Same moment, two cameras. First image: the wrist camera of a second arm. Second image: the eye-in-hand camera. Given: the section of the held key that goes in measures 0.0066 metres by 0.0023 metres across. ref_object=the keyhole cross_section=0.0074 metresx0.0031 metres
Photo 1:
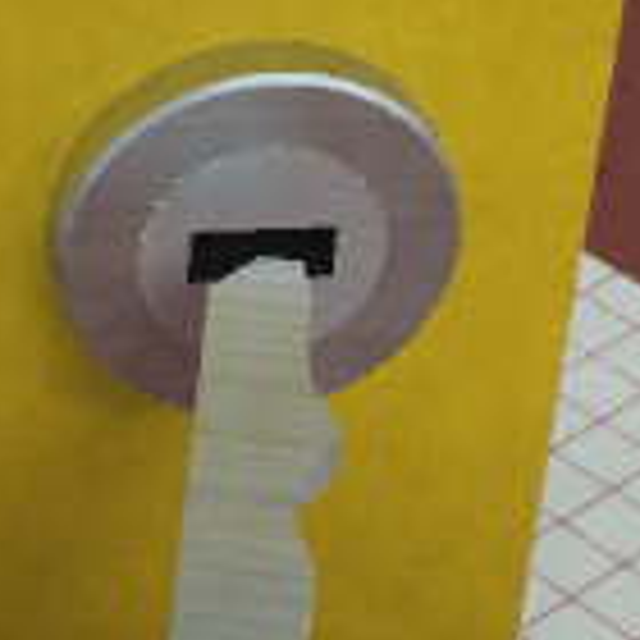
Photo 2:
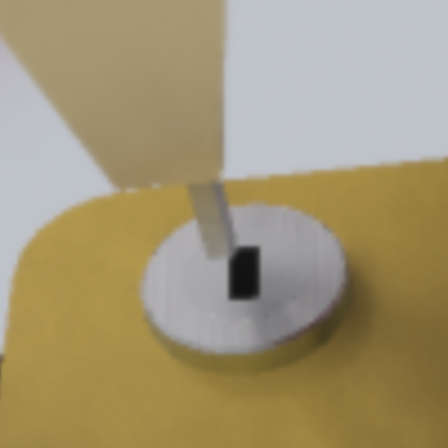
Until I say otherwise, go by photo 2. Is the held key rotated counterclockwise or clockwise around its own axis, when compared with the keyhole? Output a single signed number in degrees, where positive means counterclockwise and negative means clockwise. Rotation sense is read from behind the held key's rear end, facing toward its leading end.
-1

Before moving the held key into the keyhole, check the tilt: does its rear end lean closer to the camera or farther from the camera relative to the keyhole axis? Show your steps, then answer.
If it were straight, the held key would be seen about 47° from end-on
It's seen about 33° from end-on
Its rear end leans 47 - 33 = 14° closer to the camera, so its leading end points farther from the camera
So: Closer
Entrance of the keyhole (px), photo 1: [262, 254]
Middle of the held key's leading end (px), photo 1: [279, 278]
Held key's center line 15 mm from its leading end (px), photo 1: [264, 470]
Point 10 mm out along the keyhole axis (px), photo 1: [304, 375]
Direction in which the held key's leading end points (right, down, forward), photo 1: [0.13, -0.51, 0.85]
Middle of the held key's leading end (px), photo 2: [223, 245]
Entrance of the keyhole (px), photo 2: [243, 273]
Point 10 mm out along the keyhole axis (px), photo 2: [229, 198]
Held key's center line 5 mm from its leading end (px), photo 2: [216, 218]
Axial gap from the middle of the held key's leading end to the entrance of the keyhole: 4.1 mm
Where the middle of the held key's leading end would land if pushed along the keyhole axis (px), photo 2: [229, 275]
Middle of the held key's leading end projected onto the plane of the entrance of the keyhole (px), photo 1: [262, 230]

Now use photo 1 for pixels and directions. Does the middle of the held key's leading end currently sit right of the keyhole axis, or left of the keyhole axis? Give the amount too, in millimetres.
0.4 mm right

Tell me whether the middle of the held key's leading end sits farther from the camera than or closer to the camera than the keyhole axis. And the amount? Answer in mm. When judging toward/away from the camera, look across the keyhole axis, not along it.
1.4 mm closer

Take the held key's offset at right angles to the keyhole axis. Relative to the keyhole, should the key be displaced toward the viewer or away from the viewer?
Away from the viewer
